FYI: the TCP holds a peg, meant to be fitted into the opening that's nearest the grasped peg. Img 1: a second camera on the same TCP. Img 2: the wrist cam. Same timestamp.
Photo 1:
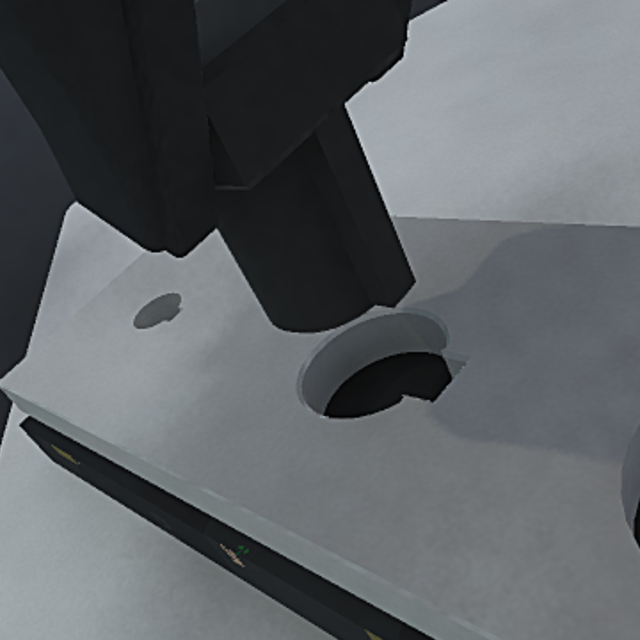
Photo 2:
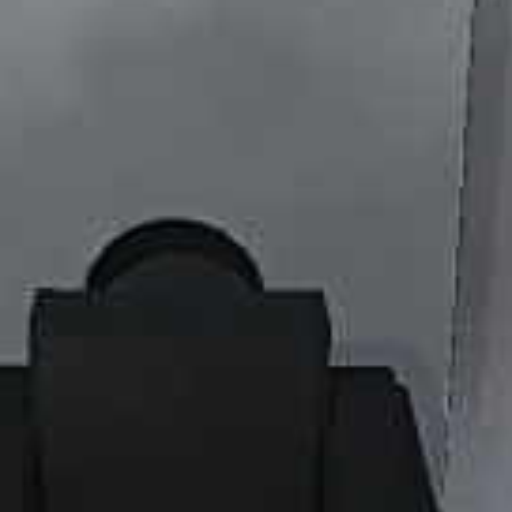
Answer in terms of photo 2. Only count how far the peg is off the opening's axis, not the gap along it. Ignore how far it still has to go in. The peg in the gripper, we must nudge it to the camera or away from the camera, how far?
Away from the camera, 1.0 mm.
